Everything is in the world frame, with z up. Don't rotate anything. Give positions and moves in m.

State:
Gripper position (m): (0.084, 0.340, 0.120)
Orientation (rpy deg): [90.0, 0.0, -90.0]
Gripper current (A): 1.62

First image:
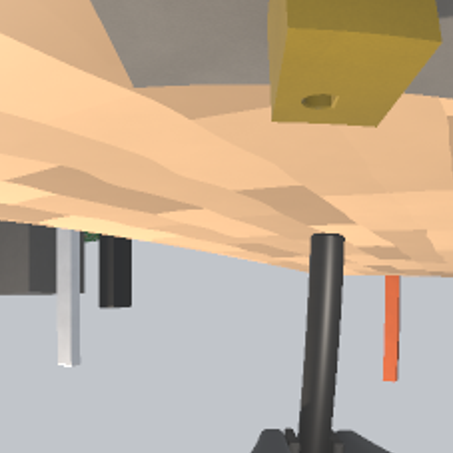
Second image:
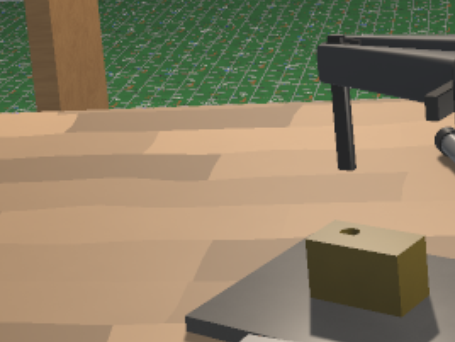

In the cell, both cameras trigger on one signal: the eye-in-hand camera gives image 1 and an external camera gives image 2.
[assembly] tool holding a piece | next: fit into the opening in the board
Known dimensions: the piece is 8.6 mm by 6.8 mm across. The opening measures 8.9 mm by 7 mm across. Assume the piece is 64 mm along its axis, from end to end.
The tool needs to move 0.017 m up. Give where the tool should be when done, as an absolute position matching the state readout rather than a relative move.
(0.084, 0.340, 0.137)
